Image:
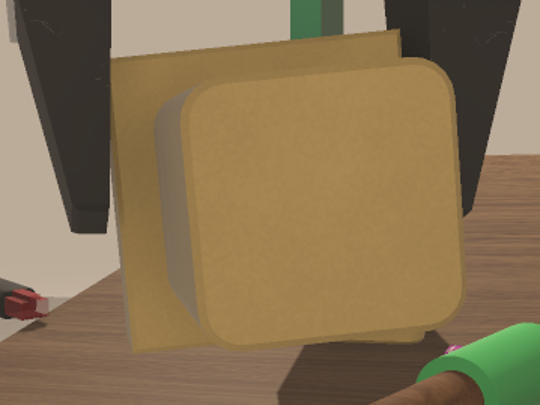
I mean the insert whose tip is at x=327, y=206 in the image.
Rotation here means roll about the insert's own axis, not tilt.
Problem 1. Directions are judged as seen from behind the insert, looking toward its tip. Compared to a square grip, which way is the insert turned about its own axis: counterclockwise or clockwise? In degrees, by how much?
clockwise, 7 degrees
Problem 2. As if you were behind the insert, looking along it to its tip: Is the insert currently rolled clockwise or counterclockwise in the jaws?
clockwise
